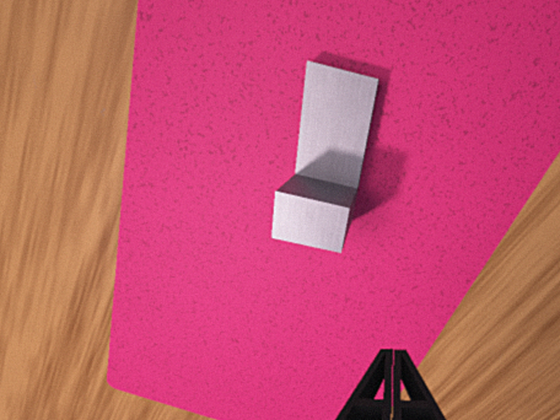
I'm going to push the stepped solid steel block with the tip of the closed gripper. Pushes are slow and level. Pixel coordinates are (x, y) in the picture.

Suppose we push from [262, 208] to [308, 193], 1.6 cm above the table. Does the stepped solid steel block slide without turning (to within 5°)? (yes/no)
no
